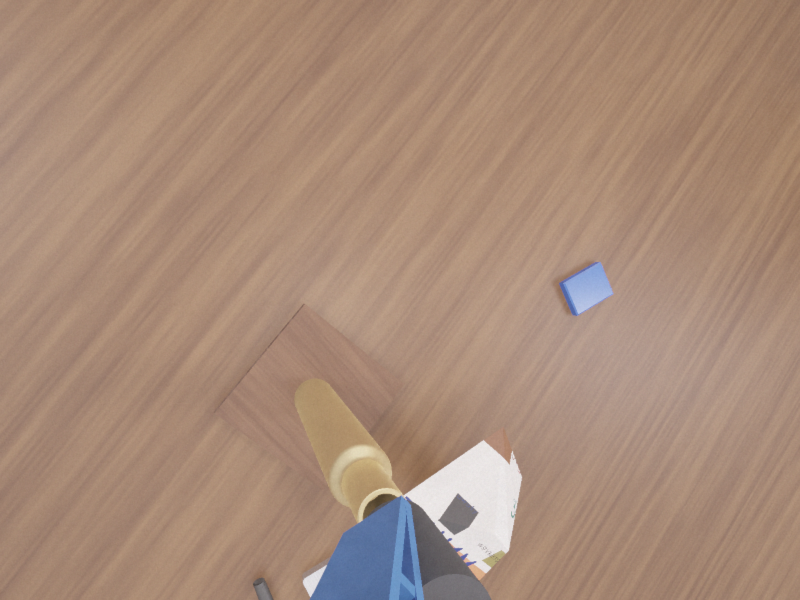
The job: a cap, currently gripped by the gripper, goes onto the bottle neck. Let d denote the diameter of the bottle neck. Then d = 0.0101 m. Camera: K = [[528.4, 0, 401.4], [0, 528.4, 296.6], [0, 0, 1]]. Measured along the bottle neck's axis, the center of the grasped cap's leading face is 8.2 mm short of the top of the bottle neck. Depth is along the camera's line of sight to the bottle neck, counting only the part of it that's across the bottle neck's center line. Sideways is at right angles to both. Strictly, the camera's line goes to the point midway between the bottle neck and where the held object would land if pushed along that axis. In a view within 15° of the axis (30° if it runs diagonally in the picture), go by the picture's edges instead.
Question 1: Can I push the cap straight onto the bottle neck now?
Yes. It's lined up and straight, so push it straight on.
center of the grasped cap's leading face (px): (395, 536)
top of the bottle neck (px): (384, 515)
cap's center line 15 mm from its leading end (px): (423, 583)
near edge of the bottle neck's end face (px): (371, 493)
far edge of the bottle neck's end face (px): (396, 536)
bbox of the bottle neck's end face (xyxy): [357, 488, 409, 541]
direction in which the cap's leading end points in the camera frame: [-0.29, -0.03, 0.96]
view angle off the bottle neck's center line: 28°
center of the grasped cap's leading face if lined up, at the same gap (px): (396, 535)
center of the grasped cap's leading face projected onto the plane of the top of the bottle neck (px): (383, 515)
